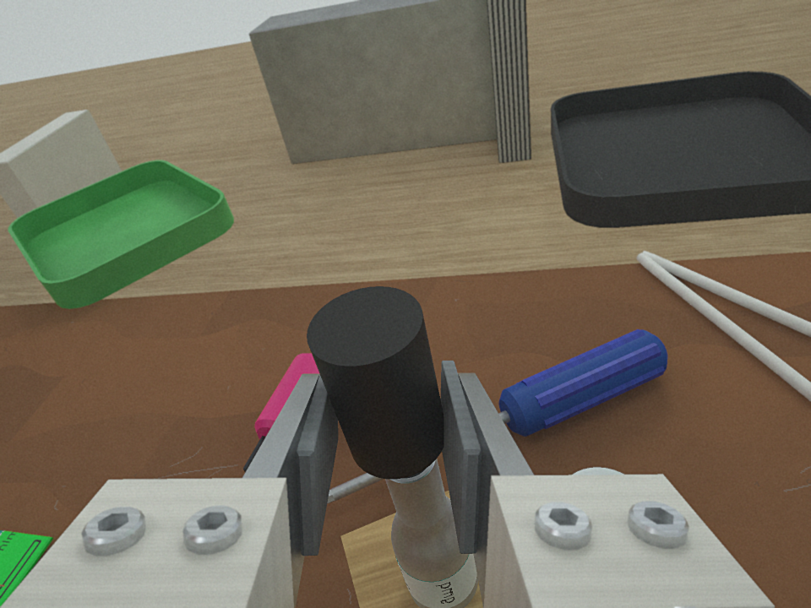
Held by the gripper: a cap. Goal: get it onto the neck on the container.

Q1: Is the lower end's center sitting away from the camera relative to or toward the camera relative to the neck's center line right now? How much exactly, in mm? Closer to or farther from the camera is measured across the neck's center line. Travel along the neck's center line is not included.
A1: toward, 2.4 mm
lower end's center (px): [398, 436]
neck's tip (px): [407, 457]
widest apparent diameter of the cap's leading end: 98 px
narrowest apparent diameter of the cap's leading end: 78 px
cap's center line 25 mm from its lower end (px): [368, 335]
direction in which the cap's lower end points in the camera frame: [0.18, 0.77, 0.61]
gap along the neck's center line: 10.0 mm
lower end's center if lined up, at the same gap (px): [398, 425]
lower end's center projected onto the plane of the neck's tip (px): [407, 468]
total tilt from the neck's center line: 0 degrees
